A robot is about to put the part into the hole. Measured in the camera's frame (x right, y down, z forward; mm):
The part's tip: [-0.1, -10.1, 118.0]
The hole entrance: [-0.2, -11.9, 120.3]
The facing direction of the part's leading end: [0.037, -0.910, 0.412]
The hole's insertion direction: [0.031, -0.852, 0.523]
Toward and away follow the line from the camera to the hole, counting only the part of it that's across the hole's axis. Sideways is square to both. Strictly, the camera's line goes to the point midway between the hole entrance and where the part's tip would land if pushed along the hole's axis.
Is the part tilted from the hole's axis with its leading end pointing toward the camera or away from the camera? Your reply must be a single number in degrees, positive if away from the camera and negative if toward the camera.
-7
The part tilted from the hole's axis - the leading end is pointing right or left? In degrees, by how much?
0°
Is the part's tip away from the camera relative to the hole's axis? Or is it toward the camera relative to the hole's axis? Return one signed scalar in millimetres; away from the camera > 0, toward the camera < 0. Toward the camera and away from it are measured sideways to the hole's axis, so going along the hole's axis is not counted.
-1.1
